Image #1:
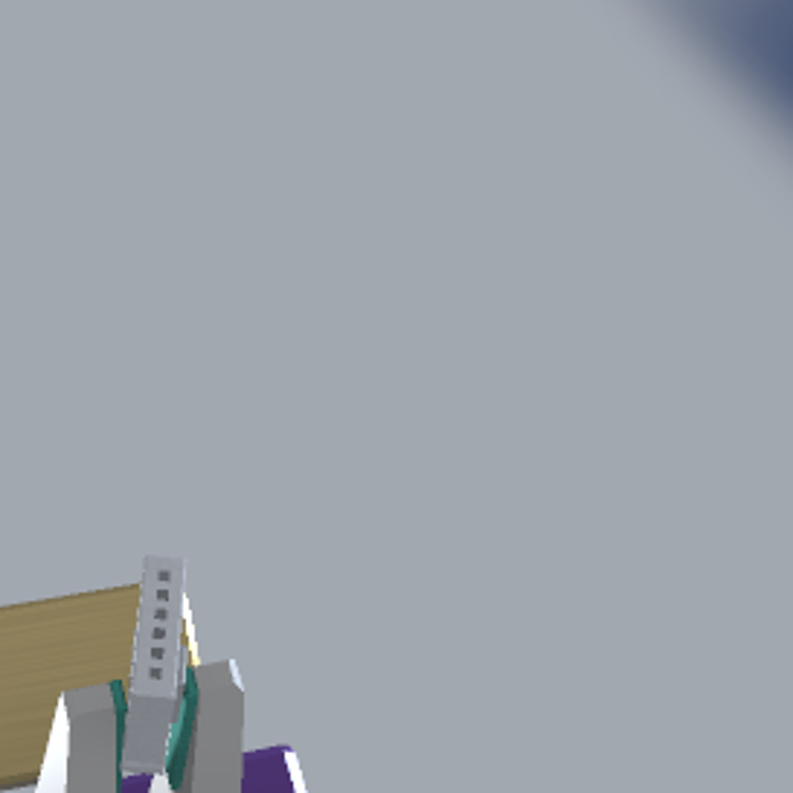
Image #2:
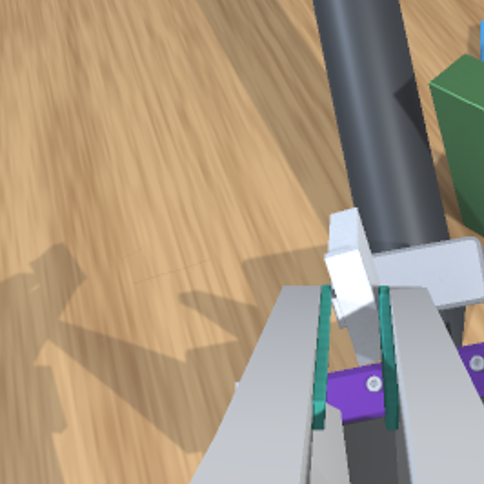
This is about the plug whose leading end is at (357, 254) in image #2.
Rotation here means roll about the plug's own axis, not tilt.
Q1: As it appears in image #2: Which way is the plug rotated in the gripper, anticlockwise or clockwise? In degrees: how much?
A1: 18° anticlockwise
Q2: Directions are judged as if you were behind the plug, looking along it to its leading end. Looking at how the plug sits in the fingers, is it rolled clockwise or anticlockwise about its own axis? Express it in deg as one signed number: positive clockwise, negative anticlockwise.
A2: -18
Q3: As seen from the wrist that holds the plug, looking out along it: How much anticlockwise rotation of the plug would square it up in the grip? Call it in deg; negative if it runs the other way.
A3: -18
